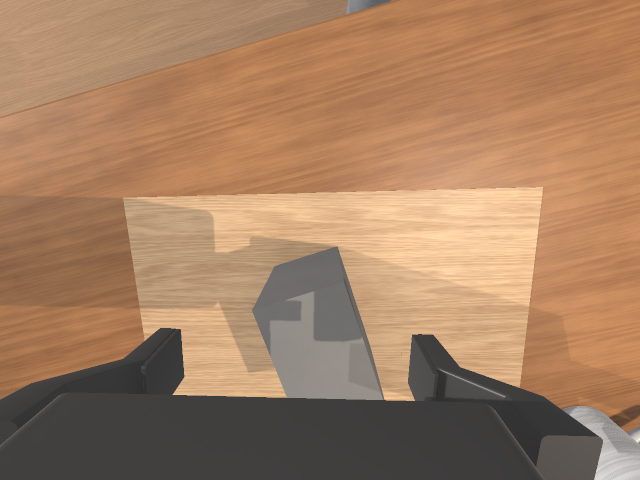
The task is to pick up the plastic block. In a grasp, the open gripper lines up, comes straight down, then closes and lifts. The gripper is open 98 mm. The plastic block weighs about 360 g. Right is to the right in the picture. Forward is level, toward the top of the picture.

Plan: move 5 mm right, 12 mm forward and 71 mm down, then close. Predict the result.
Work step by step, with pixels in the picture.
Open fingertips: (235, 274) and (389, 278)
Their height above the table: 52 mm
Way in: clear.
The fingers overlap it by 32 mm from their tips.
Width at the pads: 56 mm
Once gripped, the pads press on it about 10° from head-on.
Weight: about 360 g
Center of mass: (323, 331), 42 mm horizontally from the middle of where it's gripped
The pads can hold that.
Answer: It's held firmly, and lifts cleanly.

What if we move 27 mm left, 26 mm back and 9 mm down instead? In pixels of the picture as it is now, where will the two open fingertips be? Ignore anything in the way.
(138, 391) and (343, 396)

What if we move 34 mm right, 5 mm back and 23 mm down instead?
(270, 336) and (464, 341)

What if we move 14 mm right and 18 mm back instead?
(217, 389) and (438, 394)

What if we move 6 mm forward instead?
(181, 339) and (410, 345)

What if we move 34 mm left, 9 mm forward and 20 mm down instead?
(129, 313) and (329, 317)

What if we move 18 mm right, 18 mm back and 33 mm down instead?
(244, 350) and (424, 354)

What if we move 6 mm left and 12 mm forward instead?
(167, 327) and (397, 333)
